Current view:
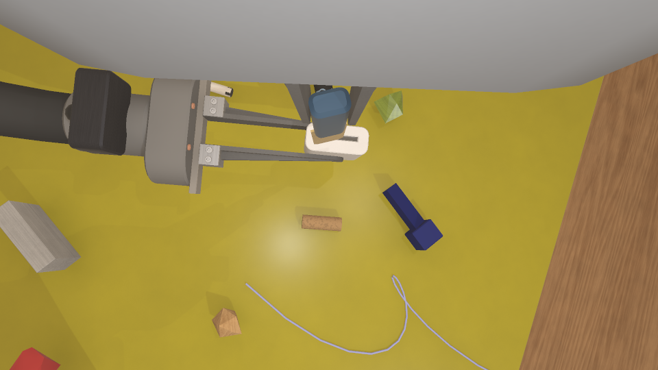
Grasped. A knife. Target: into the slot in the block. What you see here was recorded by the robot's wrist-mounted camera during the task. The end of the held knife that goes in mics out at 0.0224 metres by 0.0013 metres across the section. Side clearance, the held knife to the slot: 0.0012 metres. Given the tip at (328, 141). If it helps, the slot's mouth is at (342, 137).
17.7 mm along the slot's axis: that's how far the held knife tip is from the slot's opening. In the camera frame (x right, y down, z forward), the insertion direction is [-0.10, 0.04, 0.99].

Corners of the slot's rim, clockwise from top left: (328, 134), (357, 137), (357, 141), (327, 138)
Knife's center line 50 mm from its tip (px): (328, 130)
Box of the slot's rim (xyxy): [327, 134, 357, 141]
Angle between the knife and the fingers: 0°
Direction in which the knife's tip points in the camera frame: [-0.01, 0.02, 1.00]
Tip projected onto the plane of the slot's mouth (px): (326, 144)
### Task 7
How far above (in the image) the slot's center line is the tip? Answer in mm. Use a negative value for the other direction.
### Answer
-6
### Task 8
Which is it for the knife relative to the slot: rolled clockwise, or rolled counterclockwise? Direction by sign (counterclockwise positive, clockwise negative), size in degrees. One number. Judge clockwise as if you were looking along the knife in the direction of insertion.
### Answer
18
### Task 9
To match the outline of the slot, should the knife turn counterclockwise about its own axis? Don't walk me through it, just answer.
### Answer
No
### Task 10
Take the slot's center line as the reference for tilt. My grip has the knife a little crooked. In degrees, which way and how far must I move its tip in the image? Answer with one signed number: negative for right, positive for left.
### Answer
5°
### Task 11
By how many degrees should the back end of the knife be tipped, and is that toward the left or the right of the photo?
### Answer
5°, toward the right.
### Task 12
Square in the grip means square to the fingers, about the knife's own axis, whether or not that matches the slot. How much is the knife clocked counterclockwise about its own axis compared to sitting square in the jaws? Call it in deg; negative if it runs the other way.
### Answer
16
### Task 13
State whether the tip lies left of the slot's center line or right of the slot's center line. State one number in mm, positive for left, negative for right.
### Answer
14
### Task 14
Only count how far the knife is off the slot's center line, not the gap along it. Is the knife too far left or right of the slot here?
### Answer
left
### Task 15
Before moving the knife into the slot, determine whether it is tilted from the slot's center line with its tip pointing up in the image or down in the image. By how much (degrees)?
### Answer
Up, 1°
